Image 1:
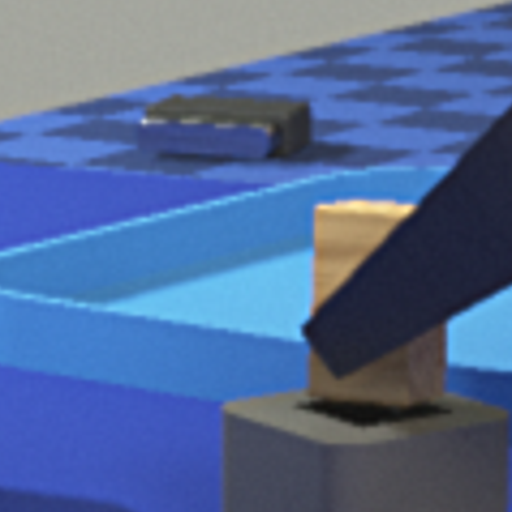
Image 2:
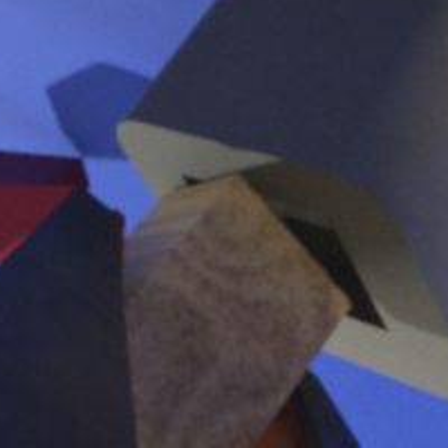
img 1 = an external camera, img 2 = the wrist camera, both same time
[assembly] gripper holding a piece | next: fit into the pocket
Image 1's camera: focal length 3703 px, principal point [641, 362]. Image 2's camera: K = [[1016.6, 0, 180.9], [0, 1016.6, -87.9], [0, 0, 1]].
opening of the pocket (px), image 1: [372, 408]
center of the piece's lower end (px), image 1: [376, 397]
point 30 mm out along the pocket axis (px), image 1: [375, 210]
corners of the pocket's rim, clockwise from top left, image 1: [289, 405], [382, 389], [456, 411], [362, 428]
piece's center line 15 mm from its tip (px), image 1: [381, 298]
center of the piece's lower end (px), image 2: [255, 242]
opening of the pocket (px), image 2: [283, 251]
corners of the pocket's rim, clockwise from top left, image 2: [180, 173], [328, 216], [389, 332], [246, 279]
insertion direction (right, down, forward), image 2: [0.54, -0.63, 0.55]
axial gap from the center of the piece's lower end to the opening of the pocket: 1.1 mm
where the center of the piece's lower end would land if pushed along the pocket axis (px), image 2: [260, 233]
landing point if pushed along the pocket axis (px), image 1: [376, 404]
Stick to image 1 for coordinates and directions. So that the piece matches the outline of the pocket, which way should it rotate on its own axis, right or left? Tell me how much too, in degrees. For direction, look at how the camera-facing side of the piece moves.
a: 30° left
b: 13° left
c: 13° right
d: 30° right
a
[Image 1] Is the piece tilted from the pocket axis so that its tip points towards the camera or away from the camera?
towards
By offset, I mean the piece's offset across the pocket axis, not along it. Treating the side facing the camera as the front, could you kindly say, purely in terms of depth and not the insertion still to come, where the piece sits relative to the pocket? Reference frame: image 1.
Behind it
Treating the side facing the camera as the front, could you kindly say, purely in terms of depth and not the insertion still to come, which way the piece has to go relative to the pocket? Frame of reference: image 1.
Toward the front
